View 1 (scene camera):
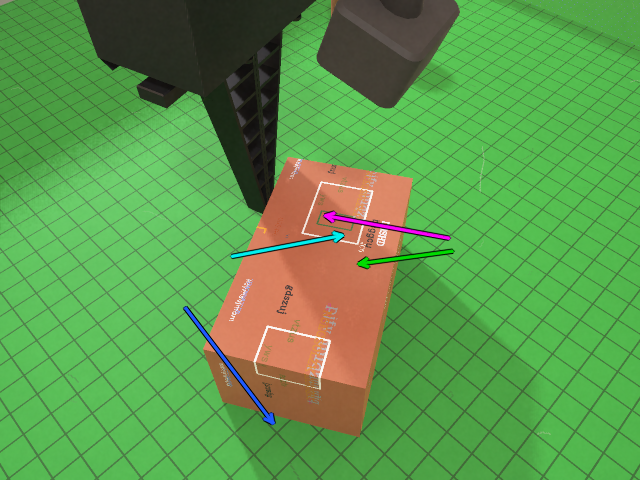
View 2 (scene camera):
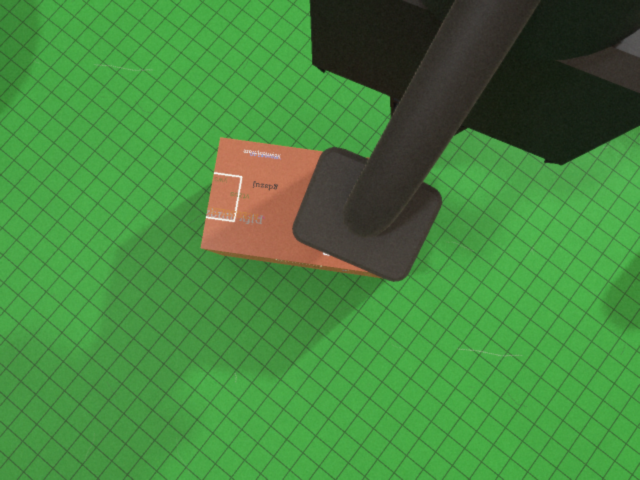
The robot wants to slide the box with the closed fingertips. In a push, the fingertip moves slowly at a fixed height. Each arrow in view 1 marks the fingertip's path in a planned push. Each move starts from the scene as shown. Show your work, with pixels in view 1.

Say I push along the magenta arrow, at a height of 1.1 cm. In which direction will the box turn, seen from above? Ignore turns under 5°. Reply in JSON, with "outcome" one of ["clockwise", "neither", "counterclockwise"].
Center of mass: (321, 286)
Path: (448, 238) to (325, 215)
Looking along the push, its line passes 5.5 cm right of the center of mass.
Pushing on the right turns it counterclockwise.
Answer: {"outcome": "counterclockwise"}

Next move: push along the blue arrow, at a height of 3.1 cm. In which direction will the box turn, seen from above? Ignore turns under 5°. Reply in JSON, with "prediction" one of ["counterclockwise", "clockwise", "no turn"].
Center of mass: (321, 286)
Path: (185, 308) to (272, 422)
Looking along the push, its line passes 5.6 cm right of the center of mass.
Pushing on the right turns it counterclockwise.
Answer: {"prediction": "counterclockwise"}

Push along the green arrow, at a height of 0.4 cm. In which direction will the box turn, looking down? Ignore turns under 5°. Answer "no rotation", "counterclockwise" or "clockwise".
Center of mass: (321, 286)
Path: (452, 251) to (359, 263)
Looking along the push, its line passes 2.5 cm right of the center of mass.
Pushing on the right turns it counterclockwise.
Answer: counterclockwise
